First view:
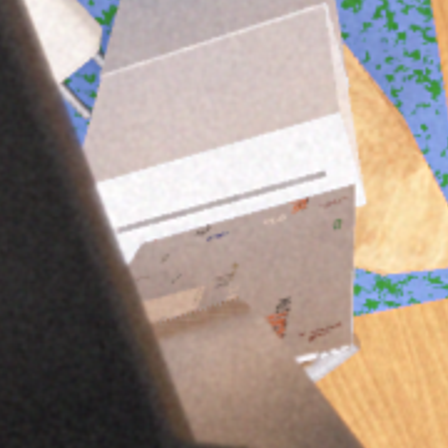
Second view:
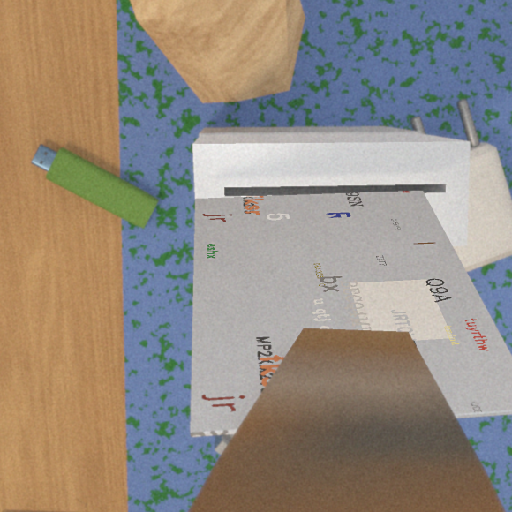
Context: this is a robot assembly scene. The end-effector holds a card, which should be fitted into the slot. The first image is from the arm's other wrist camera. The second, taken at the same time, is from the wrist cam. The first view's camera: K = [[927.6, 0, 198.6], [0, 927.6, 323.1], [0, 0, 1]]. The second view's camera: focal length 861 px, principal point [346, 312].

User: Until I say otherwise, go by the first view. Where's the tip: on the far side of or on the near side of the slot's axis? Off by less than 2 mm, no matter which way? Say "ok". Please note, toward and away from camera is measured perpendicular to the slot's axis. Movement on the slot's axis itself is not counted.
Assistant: Near side

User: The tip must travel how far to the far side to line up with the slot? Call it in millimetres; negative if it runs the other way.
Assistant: 2.8

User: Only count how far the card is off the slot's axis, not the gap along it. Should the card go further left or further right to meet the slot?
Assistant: left

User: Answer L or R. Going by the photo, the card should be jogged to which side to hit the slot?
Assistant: L

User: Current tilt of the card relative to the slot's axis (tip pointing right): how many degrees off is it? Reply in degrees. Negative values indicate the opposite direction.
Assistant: 7

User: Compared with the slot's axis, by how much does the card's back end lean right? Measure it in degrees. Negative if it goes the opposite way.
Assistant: -7

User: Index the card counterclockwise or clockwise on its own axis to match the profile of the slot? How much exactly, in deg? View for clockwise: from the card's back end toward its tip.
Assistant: Clockwise, 1°

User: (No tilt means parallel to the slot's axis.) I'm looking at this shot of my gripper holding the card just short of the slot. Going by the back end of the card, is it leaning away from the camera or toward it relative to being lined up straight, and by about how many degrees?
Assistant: Toward the camera, 16°
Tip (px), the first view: [245, 215]
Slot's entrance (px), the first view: [218, 203]
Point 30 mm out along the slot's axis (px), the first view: [214, 278]
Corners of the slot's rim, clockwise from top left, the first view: [115, 227], [324, 169], [326, 177], [118, 234]
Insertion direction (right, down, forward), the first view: [0.04, -0.66, 0.75]
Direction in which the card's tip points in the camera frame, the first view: [0.16, -0.42, 0.90]
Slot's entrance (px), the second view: [336, 190]
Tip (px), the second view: [310, 195]
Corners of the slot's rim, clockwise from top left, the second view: [224, 187], [445, 183], [445, 192], [225, 196]
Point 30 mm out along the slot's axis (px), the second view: [353, 203]
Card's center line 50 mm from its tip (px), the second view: [338, 303]
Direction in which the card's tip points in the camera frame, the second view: [-0.14, -0.52, 0.84]
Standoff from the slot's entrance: 9.1 mm
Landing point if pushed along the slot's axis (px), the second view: [307, 191]
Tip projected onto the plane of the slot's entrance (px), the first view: [245, 194]

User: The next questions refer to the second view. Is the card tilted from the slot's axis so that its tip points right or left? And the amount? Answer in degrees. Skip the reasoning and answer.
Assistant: Left, 1°
